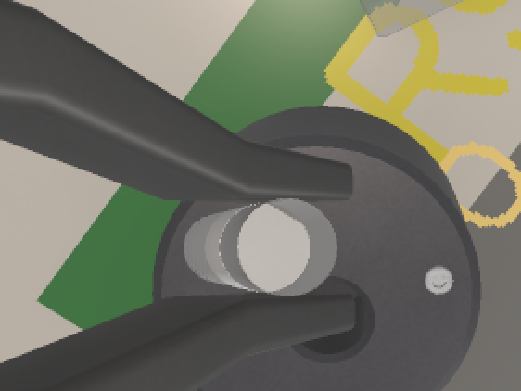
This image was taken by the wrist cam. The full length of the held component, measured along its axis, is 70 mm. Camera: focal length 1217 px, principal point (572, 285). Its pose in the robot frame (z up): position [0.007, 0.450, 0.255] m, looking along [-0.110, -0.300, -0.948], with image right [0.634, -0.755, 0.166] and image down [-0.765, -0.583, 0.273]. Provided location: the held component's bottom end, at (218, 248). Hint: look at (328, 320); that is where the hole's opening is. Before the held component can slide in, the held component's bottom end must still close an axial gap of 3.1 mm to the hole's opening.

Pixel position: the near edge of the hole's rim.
(337, 284)
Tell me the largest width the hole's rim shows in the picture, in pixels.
78 px
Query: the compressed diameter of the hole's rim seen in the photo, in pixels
73 px
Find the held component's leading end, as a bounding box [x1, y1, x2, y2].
[186, 217, 249, 278]
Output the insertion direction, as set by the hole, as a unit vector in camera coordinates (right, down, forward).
[-0.17, -0.27, 0.95]
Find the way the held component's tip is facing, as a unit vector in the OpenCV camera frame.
[-0.39, -0.03, 0.92]
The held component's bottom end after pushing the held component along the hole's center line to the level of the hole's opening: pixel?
(220, 243)
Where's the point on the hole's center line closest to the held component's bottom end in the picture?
(327, 325)
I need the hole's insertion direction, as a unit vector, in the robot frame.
[0.00, 0.00, -1.00]
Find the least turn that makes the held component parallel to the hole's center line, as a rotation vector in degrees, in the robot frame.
[-2, -19, 0]
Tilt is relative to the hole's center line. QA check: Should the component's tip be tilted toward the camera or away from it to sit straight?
The tip should be tilted 17° toward the camera.
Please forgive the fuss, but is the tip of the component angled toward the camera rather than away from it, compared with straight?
No
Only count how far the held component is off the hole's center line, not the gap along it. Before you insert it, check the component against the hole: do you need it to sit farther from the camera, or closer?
Farther
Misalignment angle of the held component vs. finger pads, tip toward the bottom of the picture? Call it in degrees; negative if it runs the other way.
0
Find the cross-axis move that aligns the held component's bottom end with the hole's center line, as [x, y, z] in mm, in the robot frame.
[-0.1, -23.3, 0.0]
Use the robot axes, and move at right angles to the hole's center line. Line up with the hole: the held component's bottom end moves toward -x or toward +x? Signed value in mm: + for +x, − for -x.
0
